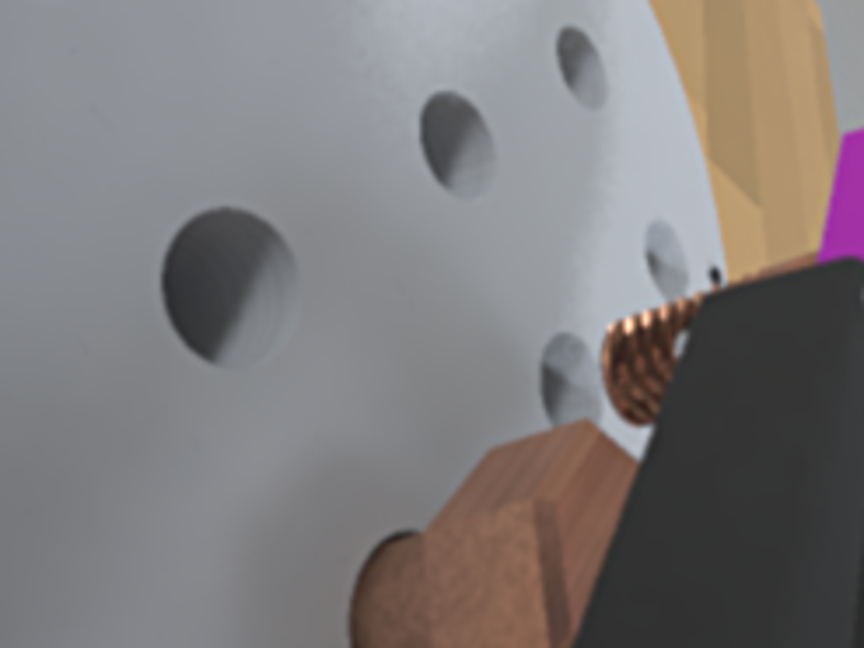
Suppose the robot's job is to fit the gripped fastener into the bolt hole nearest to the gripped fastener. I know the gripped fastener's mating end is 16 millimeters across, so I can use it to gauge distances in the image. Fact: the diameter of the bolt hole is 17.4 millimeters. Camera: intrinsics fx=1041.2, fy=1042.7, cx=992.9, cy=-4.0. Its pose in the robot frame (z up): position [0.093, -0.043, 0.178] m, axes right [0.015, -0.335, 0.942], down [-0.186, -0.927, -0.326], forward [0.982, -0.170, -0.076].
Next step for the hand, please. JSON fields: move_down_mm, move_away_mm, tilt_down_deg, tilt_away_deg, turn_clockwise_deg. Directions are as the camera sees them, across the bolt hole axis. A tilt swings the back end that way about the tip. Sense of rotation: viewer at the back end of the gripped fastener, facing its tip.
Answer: {"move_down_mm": -0.6, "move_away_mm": 12.3, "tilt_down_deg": 1, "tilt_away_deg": 1, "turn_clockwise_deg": 0}
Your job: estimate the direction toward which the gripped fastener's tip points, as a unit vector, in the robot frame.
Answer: [0.01, -0.02, -1.00]
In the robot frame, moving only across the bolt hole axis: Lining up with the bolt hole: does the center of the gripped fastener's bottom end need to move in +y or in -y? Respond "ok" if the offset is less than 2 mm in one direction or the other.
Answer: -y
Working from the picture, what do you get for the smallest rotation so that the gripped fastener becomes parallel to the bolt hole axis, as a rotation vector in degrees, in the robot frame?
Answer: [1, 1, 0]
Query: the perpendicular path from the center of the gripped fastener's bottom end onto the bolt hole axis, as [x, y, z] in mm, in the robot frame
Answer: [11.5, -4.2, 0.0]
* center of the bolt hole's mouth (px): [572, 387]
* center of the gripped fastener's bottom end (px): [629, 374]
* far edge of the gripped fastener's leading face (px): [653, 366]
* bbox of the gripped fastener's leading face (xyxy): [600, 324, 655, 425]
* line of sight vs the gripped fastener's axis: 61 degrees
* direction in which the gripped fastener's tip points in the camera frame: [-0.93, 0.35, 0.09]
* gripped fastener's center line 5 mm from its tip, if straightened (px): [660, 363]
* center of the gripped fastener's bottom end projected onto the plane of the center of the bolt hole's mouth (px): [528, 406]
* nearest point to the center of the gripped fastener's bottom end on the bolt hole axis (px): [666, 357]
